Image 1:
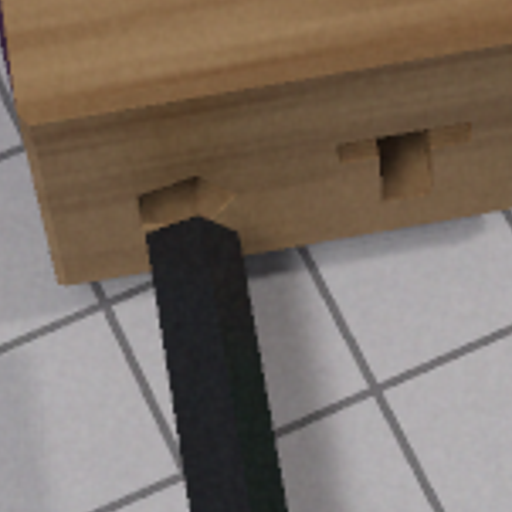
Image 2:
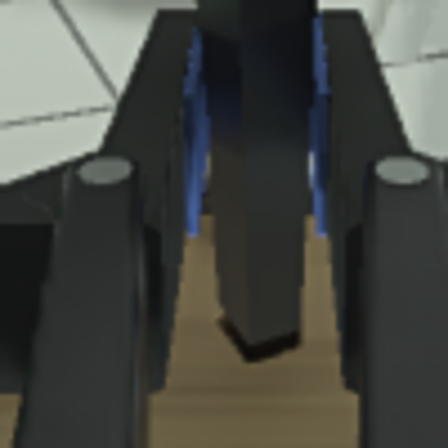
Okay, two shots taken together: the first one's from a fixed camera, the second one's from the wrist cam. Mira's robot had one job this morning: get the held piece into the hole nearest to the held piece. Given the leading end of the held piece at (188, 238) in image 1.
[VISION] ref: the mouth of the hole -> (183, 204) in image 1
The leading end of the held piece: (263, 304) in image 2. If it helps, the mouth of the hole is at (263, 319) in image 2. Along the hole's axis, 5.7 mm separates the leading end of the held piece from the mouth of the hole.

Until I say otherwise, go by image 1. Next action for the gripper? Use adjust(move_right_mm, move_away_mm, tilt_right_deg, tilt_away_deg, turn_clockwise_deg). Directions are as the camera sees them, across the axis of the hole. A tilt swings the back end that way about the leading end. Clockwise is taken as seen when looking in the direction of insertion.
adjust(0.1, 0.0, 0, 0, 0)
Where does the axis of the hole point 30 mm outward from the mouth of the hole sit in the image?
(213, 385)
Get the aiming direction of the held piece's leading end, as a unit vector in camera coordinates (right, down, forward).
[-0.17, -0.81, 0.56]
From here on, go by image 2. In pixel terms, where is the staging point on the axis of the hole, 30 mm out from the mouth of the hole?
(262, 232)
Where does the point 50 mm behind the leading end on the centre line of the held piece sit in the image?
(262, 134)
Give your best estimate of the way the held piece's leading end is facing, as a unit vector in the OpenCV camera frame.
[0.00, 0.68, 0.74]
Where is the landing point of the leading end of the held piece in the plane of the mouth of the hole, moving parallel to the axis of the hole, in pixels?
(264, 319)
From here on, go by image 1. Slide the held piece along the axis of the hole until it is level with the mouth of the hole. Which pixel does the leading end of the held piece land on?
(182, 204)
